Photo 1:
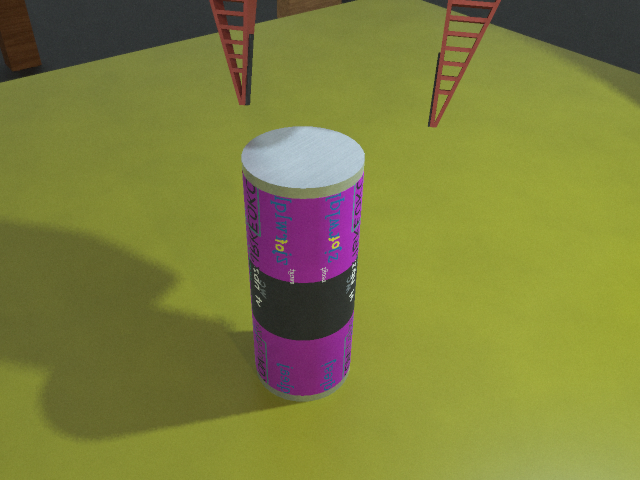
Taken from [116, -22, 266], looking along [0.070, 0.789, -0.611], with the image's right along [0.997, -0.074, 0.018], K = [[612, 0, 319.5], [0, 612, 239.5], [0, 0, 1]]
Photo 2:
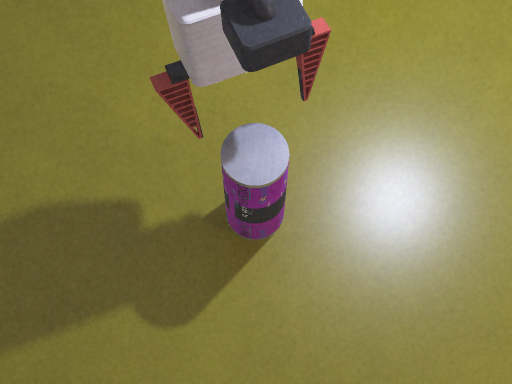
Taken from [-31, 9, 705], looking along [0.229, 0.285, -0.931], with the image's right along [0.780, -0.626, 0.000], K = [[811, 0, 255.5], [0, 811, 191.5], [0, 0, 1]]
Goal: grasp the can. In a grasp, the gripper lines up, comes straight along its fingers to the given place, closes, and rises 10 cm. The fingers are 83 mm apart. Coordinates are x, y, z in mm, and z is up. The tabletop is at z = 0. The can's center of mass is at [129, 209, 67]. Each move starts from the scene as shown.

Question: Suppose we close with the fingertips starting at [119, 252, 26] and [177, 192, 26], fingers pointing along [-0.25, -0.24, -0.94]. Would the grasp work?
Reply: No

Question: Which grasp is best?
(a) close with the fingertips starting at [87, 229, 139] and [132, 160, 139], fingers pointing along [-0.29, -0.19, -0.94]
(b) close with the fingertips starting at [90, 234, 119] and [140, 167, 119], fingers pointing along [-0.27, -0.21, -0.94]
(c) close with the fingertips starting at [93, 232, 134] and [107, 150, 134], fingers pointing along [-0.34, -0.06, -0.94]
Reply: (b)

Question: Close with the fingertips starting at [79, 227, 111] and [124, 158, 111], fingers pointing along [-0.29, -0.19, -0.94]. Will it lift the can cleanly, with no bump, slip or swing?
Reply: No

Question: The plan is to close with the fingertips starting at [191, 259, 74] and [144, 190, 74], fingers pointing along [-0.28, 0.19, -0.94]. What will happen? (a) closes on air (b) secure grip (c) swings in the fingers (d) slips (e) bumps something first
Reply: e

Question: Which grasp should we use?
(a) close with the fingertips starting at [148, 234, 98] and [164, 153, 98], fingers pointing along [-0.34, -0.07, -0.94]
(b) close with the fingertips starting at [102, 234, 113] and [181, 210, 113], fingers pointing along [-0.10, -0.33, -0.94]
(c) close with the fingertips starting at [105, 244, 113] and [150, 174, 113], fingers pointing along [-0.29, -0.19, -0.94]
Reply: (c)
